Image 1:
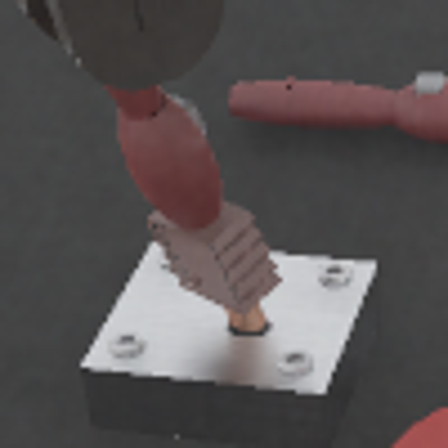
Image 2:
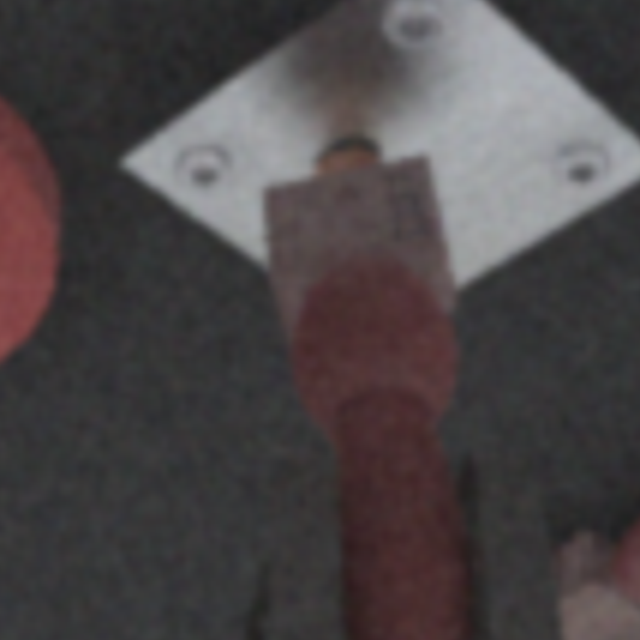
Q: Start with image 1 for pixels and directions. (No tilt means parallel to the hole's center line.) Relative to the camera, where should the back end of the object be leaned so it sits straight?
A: Away from the camera
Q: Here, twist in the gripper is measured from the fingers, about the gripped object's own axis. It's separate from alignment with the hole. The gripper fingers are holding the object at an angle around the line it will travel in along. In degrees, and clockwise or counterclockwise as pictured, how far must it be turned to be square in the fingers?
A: 14 degrees, clockwise
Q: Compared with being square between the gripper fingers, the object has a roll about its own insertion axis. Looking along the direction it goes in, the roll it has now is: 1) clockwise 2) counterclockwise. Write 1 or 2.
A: 2
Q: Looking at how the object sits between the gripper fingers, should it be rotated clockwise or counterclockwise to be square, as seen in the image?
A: Clockwise
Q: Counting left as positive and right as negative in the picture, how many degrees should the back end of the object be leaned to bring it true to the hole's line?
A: -16°
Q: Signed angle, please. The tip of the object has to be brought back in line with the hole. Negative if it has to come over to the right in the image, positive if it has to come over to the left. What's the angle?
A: 16°
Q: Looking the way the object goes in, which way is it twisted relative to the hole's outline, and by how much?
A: Clockwise, 32°
